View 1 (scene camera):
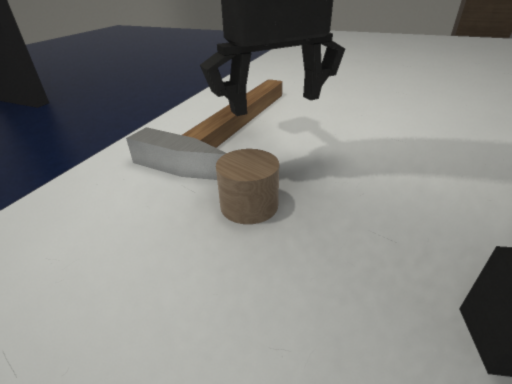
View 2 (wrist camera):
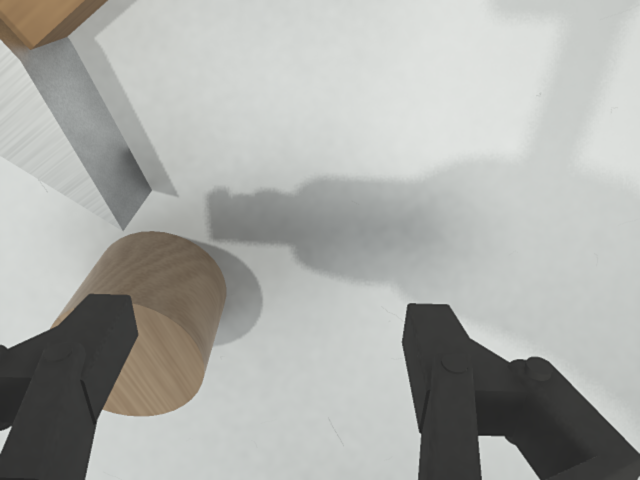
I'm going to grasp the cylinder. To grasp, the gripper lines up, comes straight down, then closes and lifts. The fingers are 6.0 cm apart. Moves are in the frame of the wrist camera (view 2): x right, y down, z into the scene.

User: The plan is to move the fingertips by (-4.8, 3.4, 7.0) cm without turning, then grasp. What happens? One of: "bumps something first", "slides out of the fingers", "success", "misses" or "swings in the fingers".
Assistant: slides out of the fingers
